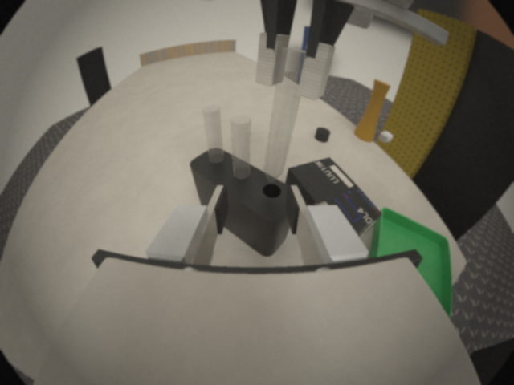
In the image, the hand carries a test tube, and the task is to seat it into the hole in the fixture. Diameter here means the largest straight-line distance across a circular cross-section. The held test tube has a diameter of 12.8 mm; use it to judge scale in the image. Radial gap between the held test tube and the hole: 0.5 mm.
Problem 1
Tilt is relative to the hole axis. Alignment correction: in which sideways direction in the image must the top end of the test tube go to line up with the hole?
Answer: Left
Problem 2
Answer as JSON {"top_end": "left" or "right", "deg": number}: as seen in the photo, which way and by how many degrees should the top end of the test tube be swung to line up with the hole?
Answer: {"top_end": "left", "deg": 3}
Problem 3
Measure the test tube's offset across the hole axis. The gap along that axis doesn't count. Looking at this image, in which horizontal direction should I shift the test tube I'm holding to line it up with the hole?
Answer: To the right.
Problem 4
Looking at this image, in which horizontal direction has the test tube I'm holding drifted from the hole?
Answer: To the left.
